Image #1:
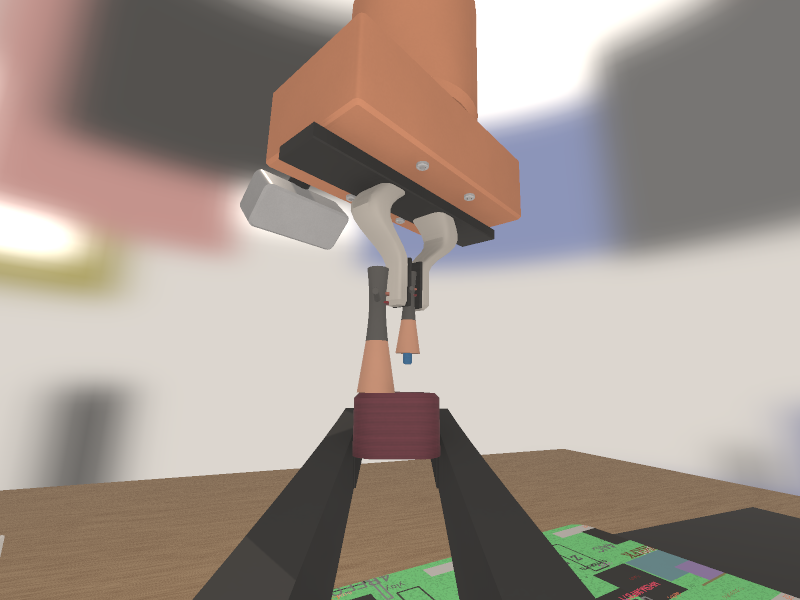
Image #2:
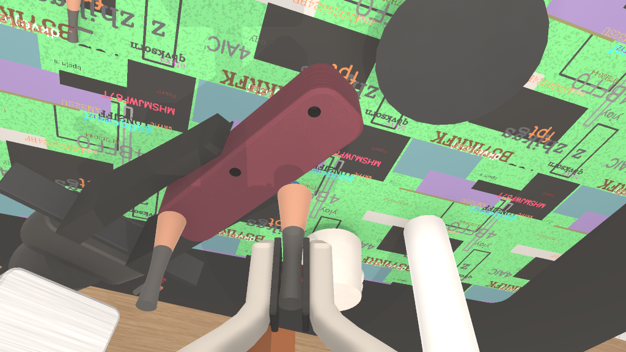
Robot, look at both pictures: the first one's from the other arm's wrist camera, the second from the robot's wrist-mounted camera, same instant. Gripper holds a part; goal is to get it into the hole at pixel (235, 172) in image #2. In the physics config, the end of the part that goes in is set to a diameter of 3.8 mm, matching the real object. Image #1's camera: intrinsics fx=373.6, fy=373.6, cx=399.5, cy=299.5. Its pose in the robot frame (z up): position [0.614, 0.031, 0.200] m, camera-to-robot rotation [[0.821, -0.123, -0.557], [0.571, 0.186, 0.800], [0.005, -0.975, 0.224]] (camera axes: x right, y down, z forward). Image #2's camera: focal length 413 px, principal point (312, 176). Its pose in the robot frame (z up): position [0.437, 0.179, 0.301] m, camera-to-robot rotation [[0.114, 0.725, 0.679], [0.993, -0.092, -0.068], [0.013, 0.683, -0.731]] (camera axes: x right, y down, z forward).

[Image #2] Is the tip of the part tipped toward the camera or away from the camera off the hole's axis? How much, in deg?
toward, 2.6°
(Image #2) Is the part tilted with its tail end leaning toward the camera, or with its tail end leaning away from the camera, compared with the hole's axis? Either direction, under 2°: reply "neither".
away
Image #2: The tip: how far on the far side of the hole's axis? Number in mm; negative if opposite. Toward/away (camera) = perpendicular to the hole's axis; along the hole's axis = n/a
-7.7
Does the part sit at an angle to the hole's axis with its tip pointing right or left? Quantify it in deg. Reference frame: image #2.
right, 0.5°
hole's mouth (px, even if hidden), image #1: (381, 392)
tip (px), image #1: (407, 364)
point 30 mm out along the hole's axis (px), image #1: (382, 312)
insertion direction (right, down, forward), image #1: [0.00, 0.97, -0.23]
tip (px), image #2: (295, 184)
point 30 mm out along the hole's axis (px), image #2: (222, 242)
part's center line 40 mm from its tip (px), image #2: (290, 303)
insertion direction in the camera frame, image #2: [-0.02, -0.68, 0.74]
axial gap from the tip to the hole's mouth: 11.4 mm
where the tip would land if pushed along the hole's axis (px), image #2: (295, 160)
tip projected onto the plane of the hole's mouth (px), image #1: (407, 392)
